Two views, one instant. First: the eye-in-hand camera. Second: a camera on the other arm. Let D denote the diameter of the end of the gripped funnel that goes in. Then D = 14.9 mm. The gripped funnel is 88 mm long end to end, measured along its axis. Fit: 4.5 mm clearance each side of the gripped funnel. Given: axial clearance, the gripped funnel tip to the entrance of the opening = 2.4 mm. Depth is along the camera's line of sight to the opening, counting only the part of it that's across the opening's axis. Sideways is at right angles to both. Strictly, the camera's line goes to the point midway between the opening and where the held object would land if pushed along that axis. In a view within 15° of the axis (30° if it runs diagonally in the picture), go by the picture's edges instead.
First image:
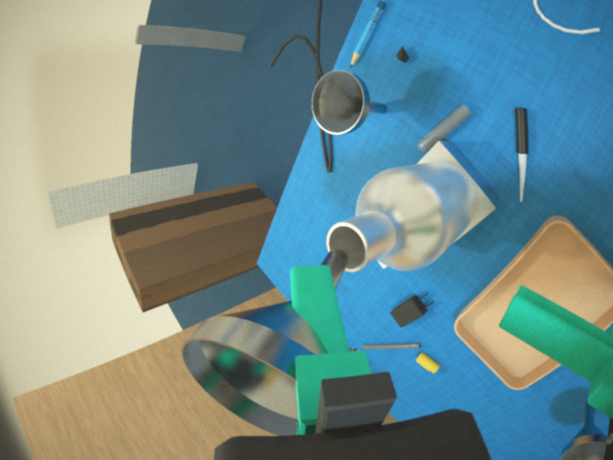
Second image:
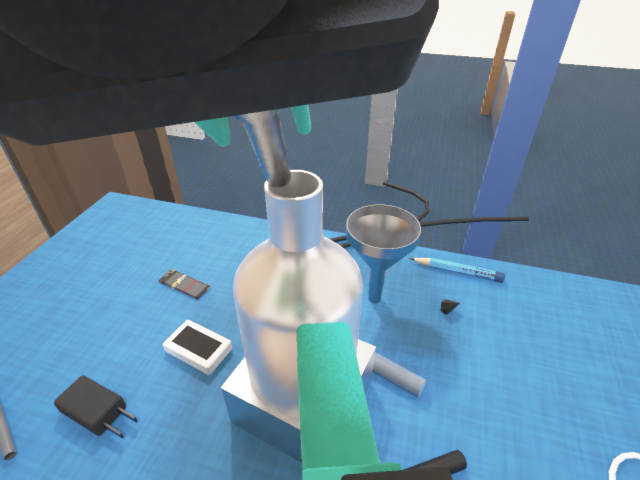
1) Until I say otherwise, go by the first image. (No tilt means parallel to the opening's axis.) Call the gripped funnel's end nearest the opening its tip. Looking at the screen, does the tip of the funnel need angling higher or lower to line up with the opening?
Lower
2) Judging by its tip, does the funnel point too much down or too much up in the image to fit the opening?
up
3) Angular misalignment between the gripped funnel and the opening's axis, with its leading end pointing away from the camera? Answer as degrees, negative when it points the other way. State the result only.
10.4
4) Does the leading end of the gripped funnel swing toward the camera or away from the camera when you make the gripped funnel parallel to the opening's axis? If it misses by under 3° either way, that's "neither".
toward
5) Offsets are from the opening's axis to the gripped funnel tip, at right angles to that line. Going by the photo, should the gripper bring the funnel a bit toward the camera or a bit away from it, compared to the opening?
A bit toward the camera, 6.5 mm.
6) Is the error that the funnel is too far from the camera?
Yes
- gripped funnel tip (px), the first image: (337, 258)
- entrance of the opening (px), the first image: (346, 247)
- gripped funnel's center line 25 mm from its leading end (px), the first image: (321, 287)
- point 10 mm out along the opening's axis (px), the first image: (334, 253)
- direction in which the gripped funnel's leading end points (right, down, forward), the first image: [0.38, -0.46, 0.80]
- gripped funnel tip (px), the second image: (278, 177)
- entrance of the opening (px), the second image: (293, 183)
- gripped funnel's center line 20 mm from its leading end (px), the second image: (270, 148)
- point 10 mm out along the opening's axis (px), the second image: (292, 164)
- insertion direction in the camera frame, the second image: [0.00, 0.78, 0.63]
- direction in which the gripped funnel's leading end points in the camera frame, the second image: [0.10, 0.48, 0.87]
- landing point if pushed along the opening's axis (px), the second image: (279, 181)
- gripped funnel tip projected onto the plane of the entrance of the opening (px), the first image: (340, 256)
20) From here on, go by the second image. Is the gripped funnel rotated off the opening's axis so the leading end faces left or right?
right
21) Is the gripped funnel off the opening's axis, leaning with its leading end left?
no
